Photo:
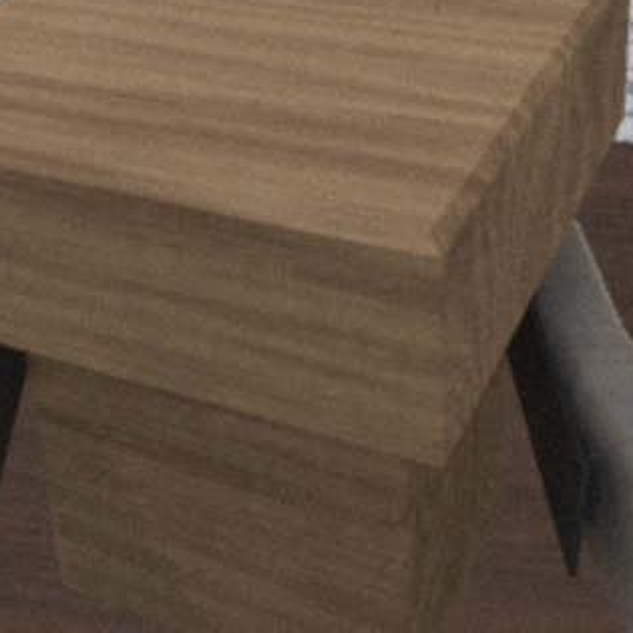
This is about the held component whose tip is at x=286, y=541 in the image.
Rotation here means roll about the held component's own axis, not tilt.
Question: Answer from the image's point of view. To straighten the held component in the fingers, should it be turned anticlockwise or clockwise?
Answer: Anticlockwise
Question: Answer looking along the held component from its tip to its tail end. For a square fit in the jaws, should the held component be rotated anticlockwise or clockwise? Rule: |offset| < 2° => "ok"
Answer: Clockwise
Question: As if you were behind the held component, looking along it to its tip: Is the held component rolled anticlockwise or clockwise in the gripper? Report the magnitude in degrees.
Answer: Clockwise, 27°
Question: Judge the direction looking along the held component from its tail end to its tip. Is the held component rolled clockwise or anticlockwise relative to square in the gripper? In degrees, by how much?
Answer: Clockwise, 27°
